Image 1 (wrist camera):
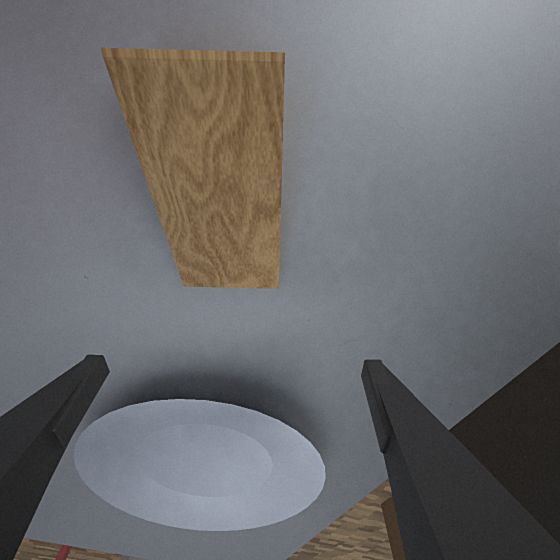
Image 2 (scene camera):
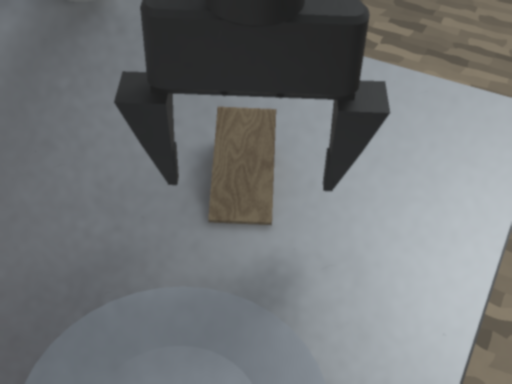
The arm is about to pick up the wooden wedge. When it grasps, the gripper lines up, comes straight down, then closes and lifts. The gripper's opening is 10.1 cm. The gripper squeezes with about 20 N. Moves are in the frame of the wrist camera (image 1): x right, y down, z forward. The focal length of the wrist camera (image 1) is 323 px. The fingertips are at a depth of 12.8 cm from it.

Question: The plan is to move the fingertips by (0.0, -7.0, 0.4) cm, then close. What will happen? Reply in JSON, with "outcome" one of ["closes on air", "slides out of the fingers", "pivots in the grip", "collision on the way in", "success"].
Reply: {"outcome": "success"}

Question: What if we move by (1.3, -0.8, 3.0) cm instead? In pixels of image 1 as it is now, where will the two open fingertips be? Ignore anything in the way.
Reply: (166, 330) and (372, 334)

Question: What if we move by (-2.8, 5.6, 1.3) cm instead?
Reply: (59, 483) and (290, 487)

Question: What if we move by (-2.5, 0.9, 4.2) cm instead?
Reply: (101, 359) and (293, 362)

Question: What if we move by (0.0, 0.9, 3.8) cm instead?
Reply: (146, 362) and (343, 365)
